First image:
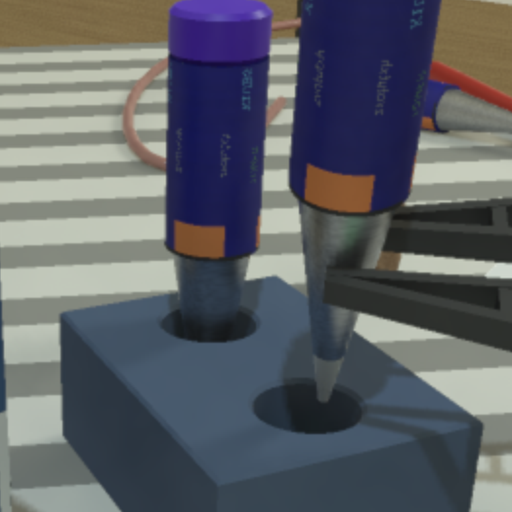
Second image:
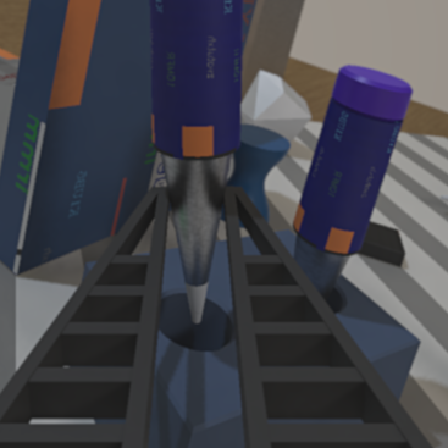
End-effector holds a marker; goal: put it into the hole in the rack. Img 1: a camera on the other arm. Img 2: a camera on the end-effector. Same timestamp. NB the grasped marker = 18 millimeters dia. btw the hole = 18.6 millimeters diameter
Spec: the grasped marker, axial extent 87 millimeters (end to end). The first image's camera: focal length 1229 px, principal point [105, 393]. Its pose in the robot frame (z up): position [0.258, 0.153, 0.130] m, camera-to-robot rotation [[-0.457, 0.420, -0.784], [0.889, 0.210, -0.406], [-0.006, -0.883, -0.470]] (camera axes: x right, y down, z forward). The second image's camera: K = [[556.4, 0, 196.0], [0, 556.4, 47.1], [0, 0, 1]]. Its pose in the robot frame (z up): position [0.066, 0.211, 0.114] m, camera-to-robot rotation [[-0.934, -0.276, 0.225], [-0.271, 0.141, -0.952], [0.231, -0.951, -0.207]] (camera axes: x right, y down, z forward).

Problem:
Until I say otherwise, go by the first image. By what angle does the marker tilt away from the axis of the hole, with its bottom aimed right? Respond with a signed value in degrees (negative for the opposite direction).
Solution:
-1
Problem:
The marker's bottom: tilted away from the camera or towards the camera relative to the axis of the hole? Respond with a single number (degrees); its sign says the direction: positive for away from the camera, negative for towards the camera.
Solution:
13
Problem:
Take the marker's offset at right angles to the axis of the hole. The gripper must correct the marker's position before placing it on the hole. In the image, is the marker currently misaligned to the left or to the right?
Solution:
To the right
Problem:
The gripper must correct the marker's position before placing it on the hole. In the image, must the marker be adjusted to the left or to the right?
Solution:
To the left
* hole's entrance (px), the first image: [307, 404]
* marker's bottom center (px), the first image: [323, 398]
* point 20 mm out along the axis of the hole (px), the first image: [316, 297]
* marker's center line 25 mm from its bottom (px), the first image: [337, 280]
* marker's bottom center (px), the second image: [196, 320]
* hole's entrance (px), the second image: [194, 317]
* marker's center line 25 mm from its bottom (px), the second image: [196, 219]
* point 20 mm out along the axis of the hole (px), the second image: [215, 240]
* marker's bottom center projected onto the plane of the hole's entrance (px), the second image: [195, 325]
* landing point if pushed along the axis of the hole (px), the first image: [322, 405]
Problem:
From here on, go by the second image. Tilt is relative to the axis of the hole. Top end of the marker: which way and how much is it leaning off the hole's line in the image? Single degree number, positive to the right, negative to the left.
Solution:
-13°
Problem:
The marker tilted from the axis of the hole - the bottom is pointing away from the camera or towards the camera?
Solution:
away
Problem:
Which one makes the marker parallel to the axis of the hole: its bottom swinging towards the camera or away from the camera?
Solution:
towards
